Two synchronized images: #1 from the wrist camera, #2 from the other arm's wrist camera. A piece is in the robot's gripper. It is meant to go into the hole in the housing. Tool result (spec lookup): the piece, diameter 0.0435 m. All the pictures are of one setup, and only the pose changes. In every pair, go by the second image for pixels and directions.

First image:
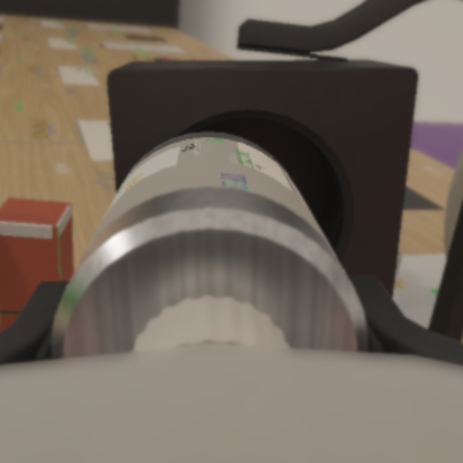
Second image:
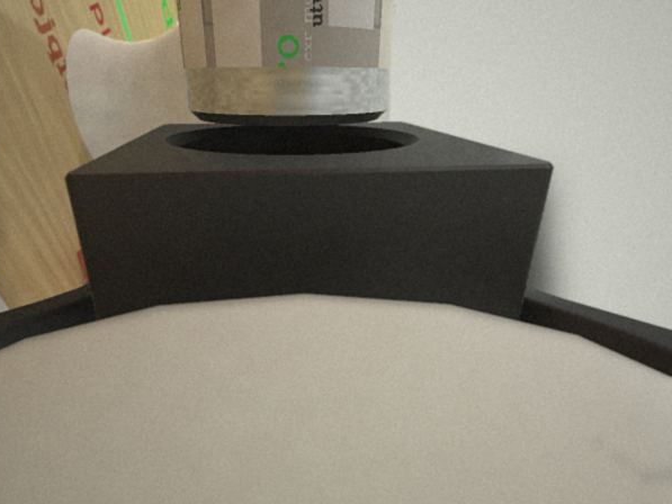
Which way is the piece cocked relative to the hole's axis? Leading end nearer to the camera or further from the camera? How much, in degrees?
0°
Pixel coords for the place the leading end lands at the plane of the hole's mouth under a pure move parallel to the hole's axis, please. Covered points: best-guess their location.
(289, 130)

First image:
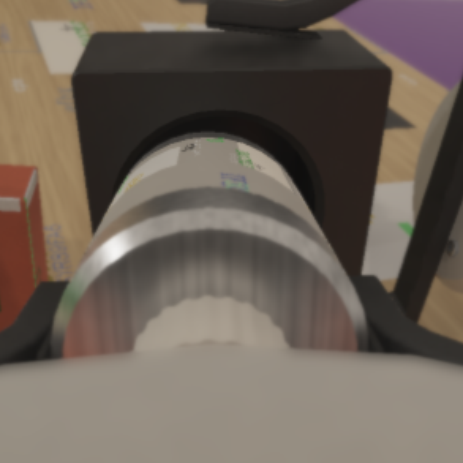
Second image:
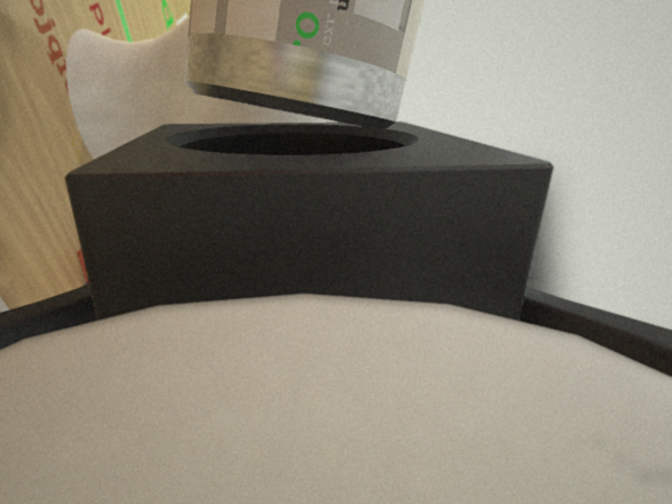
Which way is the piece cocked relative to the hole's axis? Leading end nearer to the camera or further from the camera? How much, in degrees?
4° nearer
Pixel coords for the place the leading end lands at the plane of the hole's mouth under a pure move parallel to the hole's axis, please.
(291, 134)

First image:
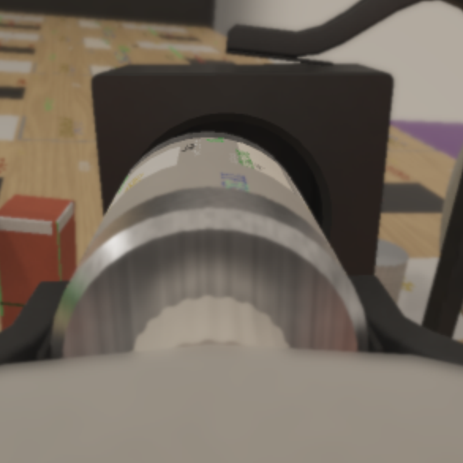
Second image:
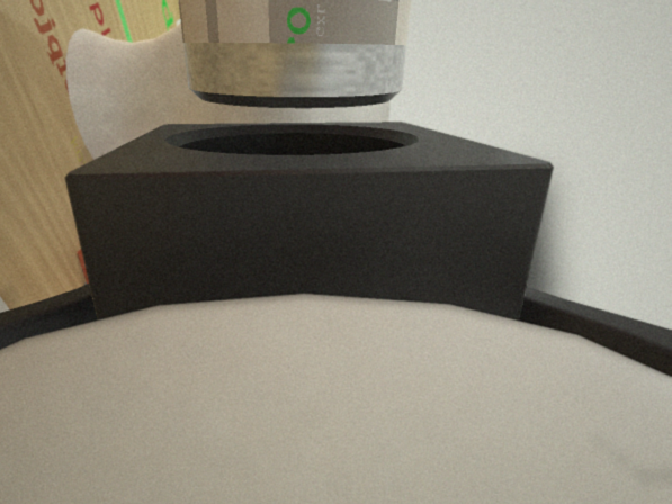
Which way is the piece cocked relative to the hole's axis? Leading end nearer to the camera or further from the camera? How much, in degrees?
3° further
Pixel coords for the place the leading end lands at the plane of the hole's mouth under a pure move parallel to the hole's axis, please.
(296, 133)

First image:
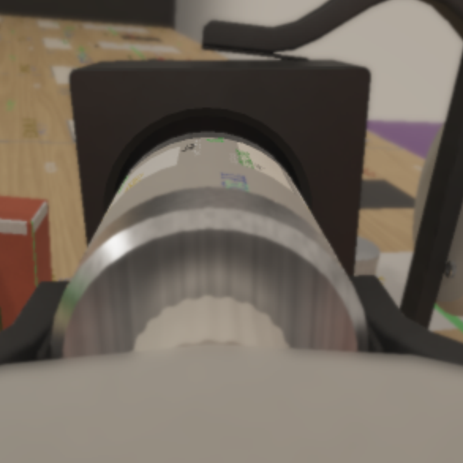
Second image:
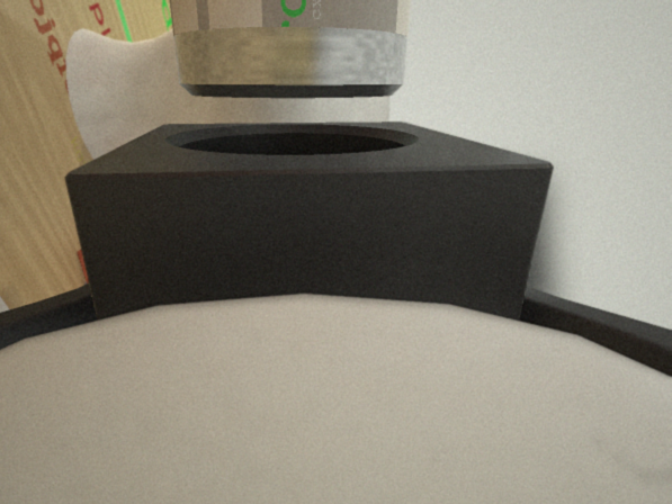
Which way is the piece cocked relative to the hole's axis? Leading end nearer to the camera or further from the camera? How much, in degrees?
0°
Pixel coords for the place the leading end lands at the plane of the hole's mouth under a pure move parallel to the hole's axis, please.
(293, 135)
